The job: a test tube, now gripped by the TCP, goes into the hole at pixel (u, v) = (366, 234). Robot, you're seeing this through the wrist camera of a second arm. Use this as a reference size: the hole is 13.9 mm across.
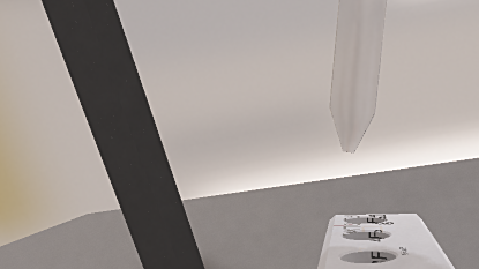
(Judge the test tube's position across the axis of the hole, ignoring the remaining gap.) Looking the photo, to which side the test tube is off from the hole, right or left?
Left
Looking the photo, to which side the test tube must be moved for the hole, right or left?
Right
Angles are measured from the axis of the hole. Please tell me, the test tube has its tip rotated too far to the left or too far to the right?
Too far to the left.
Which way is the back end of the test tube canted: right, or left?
It's canted right.
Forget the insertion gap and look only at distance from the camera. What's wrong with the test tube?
Too close to the camera.
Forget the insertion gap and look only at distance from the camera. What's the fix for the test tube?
Move it away from the camera.
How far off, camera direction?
7.7 mm too close to the camera.
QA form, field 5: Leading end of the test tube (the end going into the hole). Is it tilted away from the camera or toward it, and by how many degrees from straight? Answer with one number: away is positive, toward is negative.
-3°
